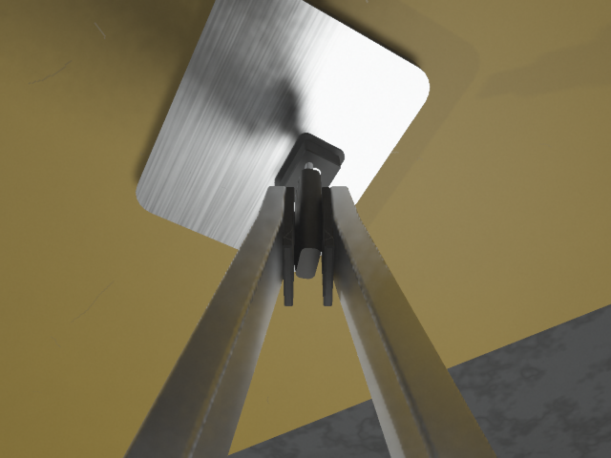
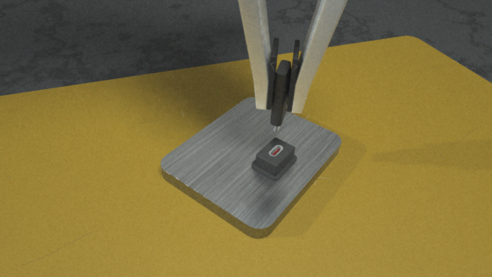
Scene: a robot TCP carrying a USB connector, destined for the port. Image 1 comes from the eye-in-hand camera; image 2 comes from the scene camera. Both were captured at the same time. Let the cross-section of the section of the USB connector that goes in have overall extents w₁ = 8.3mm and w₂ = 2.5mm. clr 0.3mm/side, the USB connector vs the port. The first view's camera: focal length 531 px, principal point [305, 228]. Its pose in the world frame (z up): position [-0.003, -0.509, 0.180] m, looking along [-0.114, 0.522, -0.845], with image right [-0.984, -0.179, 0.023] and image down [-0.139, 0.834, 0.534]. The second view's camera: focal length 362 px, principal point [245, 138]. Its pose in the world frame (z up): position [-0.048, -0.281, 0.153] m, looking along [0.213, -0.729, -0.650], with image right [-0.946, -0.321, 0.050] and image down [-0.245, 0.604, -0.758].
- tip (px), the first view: [307, 172]
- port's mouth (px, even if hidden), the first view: [309, 181]
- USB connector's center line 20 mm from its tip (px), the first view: [307, 212]
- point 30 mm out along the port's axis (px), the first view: [312, 228]
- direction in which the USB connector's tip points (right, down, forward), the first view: [0.00, -0.66, 0.75]
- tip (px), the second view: [277, 126]
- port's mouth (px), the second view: [276, 150]
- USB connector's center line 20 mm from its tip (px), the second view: [280, 100]
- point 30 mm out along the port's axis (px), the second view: [282, 106]
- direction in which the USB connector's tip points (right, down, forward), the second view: [0.00, 0.65, 0.76]
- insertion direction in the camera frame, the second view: [-0.05, 0.76, 0.65]
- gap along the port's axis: 10.2 mm
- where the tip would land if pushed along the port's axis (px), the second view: [275, 140]
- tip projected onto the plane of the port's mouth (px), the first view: [306, 159]
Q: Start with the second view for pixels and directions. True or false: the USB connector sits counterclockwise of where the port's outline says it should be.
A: True.
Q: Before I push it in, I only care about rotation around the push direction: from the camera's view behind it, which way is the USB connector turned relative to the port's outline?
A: Counterclockwise
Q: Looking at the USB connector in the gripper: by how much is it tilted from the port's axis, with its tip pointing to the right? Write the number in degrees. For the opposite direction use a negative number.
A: 1
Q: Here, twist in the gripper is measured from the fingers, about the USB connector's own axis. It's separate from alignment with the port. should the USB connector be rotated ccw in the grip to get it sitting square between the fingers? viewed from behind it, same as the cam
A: yes
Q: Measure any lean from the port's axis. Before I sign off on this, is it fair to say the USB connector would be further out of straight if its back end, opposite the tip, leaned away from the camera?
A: No
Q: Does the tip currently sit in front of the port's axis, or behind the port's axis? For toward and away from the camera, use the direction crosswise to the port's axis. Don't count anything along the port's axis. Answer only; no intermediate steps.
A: behind
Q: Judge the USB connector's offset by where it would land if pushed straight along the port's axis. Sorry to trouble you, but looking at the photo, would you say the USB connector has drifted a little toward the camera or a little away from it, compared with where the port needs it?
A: away
